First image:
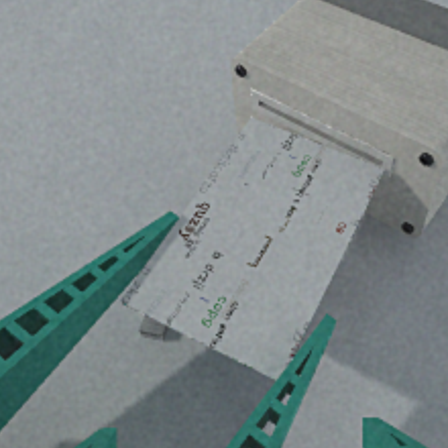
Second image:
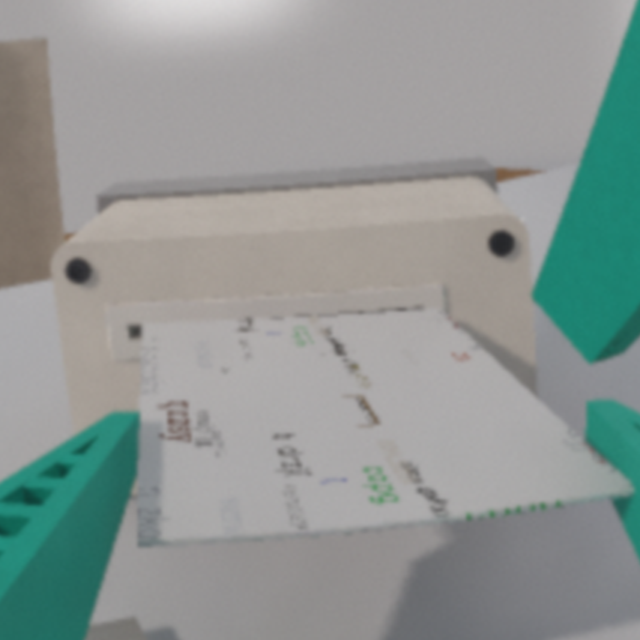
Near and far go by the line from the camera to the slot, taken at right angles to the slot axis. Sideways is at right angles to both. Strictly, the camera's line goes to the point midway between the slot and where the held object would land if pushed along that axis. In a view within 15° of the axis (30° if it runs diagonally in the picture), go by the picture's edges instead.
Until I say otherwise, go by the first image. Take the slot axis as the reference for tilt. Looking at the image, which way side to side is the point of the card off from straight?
Left
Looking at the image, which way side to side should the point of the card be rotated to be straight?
Right
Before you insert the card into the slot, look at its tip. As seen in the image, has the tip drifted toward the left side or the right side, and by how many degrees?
The left side, 8.5 degrees
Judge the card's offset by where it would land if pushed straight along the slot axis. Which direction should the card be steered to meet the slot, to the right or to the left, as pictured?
It should be steered to the left.
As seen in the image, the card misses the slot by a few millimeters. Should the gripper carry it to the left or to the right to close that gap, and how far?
To the left, 2.3 mm
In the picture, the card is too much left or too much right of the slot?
Too much right
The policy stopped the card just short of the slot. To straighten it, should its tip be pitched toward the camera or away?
Its tip should be pitched toward the camera.
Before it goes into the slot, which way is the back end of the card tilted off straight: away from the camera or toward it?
The back end is tilted 4.0° toward the camera.
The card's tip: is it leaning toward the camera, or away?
away
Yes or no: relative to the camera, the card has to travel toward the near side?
No
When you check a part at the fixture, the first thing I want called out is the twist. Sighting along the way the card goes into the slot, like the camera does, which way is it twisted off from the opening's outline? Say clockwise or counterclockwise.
clockwise
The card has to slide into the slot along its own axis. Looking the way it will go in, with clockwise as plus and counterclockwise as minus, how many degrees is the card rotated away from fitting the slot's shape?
+3.4°
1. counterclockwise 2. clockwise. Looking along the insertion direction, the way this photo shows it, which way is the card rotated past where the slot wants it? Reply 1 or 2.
2
